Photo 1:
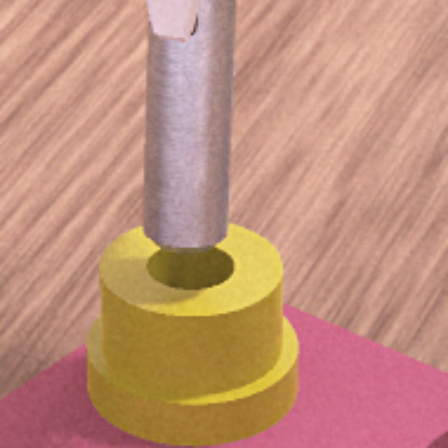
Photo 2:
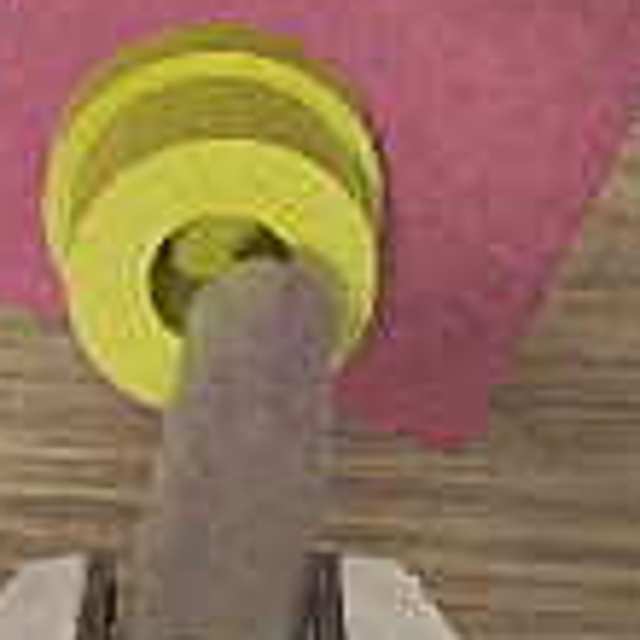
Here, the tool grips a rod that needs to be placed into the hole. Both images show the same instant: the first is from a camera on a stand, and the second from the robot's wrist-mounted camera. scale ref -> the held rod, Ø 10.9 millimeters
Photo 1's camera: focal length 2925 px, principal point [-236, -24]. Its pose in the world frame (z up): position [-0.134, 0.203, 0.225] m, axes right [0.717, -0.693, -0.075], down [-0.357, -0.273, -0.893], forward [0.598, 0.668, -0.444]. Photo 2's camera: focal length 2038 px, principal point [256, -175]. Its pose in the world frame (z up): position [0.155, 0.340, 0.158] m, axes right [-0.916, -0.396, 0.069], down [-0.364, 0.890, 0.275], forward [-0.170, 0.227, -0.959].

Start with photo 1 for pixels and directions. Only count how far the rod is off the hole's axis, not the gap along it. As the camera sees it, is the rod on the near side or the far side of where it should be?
the near side

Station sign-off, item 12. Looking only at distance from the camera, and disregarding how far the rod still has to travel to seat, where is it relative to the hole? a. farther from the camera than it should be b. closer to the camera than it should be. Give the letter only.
b

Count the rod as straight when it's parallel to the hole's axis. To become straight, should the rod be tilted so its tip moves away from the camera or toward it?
It should be tilted so its tip moves away from the camera.

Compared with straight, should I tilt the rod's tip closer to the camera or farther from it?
Farther from the camera.

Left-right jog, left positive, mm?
-0.7 mm

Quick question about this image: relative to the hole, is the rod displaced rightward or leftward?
It's displaced leftward.

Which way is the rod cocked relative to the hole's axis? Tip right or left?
Left

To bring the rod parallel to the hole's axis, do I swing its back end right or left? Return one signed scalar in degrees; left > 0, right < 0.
2

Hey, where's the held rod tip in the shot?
[184, 241]

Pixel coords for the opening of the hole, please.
[190, 266]

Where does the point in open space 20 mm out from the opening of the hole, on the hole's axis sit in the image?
[189, 131]

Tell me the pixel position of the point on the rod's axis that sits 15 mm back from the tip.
[188, 131]

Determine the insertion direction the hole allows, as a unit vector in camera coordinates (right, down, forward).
[0.07, 0.89, 0.44]

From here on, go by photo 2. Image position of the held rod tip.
[265, 316]

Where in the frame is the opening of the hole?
[222, 281]

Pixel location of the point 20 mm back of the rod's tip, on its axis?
[240, 475]

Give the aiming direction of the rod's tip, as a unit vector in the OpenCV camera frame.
[0.08, -0.27, 0.96]

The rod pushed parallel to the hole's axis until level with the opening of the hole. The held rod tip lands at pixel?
[259, 279]

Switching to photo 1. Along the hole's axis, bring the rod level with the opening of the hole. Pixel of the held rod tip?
[185, 277]

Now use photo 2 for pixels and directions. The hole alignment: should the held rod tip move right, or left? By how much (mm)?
2.8 mm left
